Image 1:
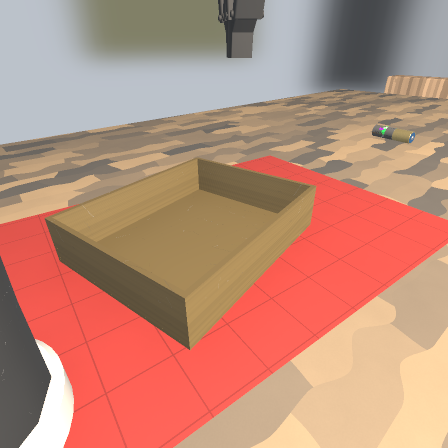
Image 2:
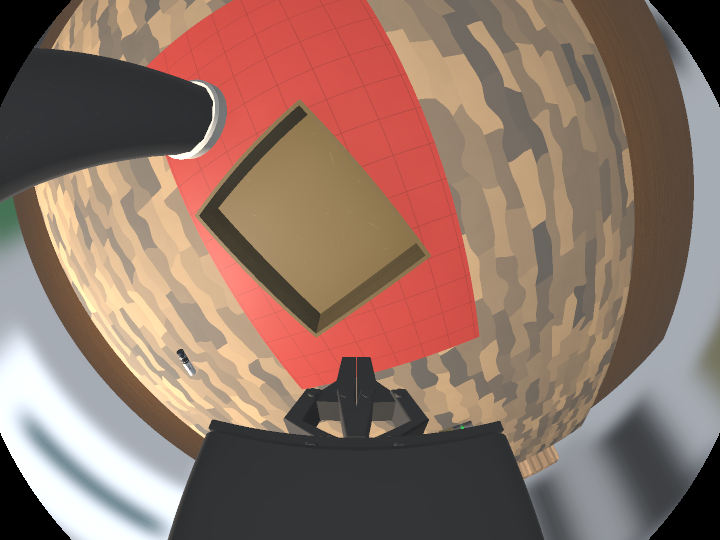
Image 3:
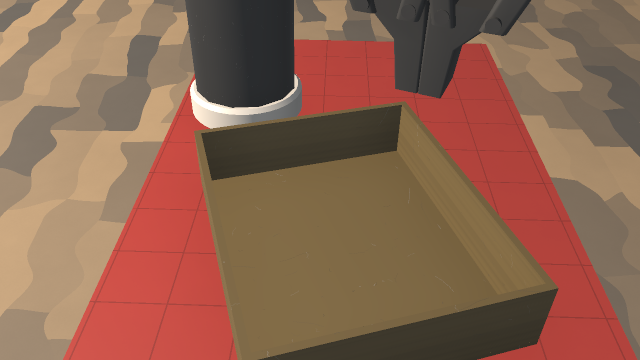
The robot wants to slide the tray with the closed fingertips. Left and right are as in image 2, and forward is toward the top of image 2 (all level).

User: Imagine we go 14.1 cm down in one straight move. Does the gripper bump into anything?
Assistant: Yes
